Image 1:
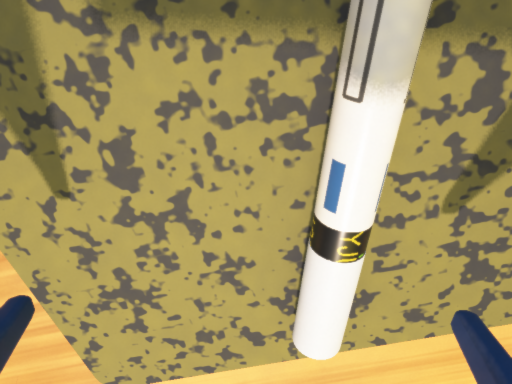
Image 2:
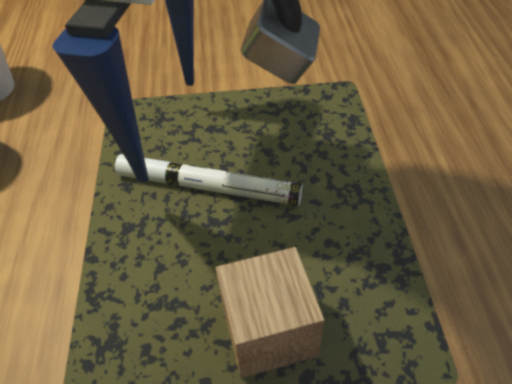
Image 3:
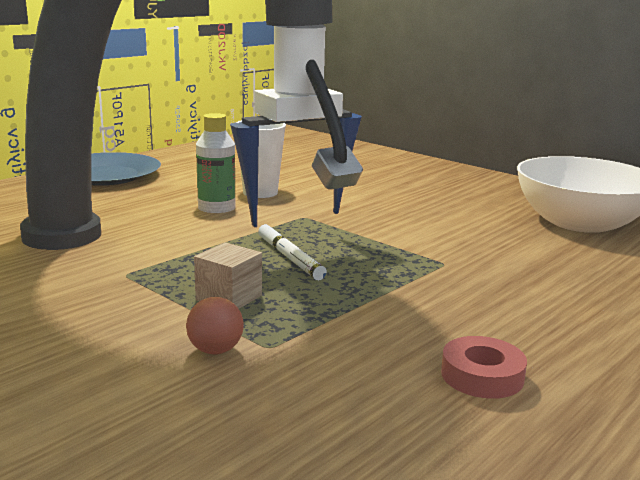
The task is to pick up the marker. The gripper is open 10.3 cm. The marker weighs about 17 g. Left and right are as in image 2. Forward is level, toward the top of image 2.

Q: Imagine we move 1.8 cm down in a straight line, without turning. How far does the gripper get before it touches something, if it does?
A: All the way
